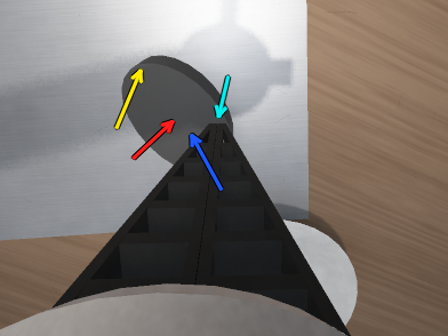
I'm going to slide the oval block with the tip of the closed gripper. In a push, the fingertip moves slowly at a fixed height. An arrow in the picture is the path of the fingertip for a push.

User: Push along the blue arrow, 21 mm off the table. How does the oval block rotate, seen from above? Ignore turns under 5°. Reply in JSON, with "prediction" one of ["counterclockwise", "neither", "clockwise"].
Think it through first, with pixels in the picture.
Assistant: The push goes from (221, 189) to (191, 135).
In the picture, it goes mostly up.
The center of mass is at (182, 113). Projected to the push's height, it's at (180, 117).
The push's line passes through the center of mass.
Pushing up, through the center of mass, slides it with almost no turn.
Answer: {"prediction": "neither"}
